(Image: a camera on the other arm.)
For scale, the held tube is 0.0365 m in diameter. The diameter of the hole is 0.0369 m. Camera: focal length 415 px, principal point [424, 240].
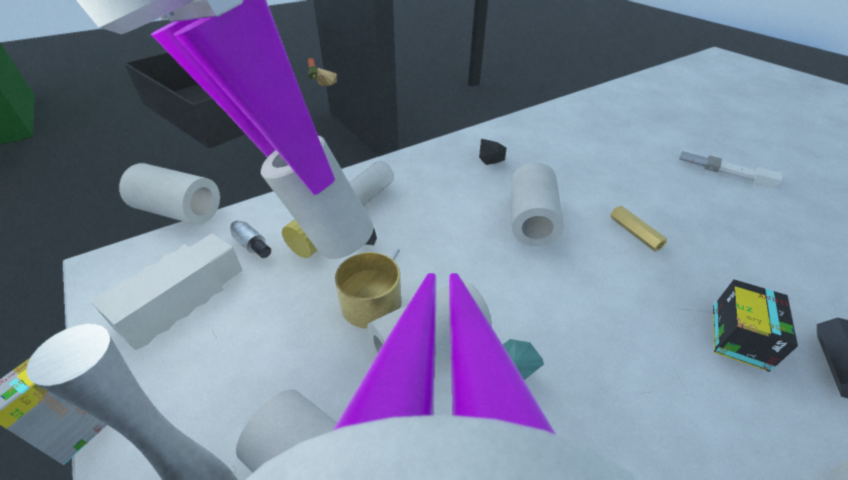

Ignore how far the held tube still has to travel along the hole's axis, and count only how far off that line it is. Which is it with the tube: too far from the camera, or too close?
Too far from the camera, 17.6 mm.
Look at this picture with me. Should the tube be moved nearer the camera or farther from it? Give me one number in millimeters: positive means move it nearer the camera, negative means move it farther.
+17.6 mm
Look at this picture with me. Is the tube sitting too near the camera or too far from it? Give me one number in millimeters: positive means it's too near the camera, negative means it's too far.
-17.6 mm
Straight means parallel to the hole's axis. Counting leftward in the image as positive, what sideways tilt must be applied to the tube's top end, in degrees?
-20°
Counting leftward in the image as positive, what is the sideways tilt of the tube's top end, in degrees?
20°
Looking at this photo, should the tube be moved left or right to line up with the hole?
It should be moved right.
